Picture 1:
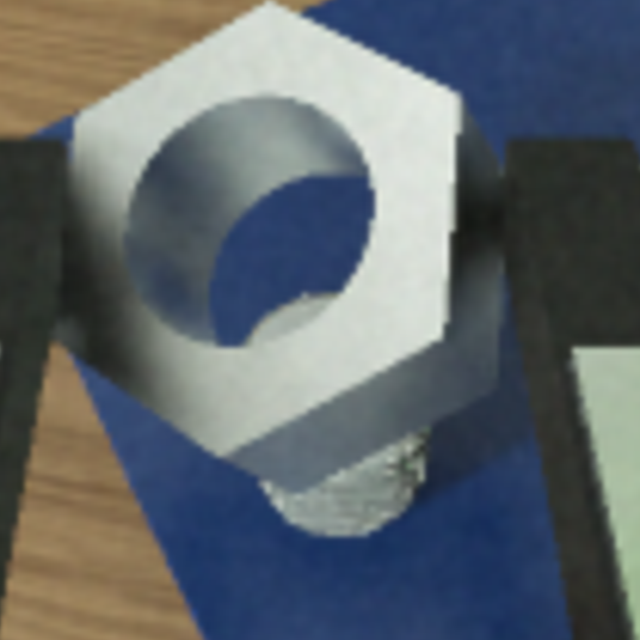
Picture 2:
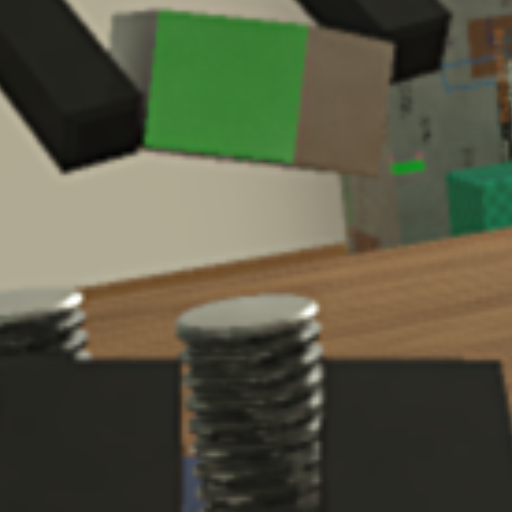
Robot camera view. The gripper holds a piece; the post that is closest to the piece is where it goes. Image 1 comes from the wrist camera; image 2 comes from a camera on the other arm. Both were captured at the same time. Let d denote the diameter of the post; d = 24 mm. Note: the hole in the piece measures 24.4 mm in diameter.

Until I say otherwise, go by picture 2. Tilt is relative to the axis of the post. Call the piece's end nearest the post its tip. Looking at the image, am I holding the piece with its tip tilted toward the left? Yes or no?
Yes

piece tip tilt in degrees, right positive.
-13

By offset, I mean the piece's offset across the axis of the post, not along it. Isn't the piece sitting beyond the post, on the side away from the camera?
No

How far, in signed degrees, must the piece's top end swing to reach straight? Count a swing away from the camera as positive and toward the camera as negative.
-9°

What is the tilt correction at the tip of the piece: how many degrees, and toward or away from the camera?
9° away from the camera

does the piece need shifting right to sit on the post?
no

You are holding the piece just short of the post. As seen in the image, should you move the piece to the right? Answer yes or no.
No
